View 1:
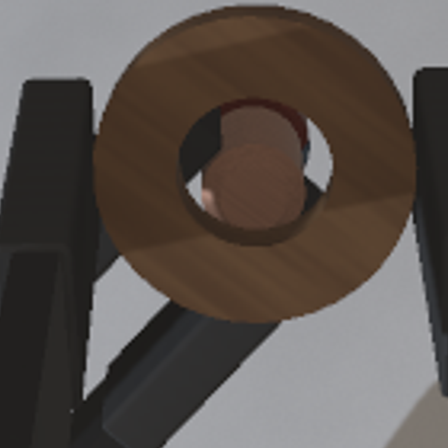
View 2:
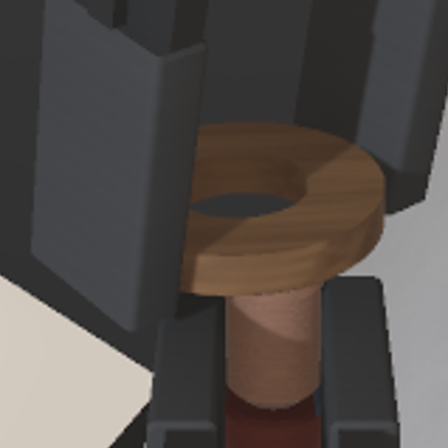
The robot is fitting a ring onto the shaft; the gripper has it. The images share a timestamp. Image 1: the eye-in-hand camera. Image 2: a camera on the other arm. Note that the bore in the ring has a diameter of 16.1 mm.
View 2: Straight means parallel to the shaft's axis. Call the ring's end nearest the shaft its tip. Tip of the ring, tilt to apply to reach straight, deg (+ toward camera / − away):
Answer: 1.7°
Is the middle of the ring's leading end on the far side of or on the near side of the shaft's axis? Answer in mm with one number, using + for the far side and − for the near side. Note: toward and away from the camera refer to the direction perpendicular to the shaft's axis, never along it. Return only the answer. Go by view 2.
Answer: 4.4
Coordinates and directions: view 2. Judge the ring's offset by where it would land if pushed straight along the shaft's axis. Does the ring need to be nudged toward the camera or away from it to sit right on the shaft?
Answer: Toward it
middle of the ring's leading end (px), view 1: (256, 157)
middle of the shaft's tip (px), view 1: (253, 199)
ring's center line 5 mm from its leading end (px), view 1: (254, 172)
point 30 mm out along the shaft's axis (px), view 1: (256, 309)
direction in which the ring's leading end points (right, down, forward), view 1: [0.02, -0.31, 0.95]
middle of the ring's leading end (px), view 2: (242, 224)
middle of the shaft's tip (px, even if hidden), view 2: (273, 263)
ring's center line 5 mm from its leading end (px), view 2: (240, 186)
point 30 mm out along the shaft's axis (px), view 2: (274, 15)
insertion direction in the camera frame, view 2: [0.00, 0.87, 0.50]
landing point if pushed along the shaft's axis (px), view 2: (242, 245)
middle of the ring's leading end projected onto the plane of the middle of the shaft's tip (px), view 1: (255, 148)
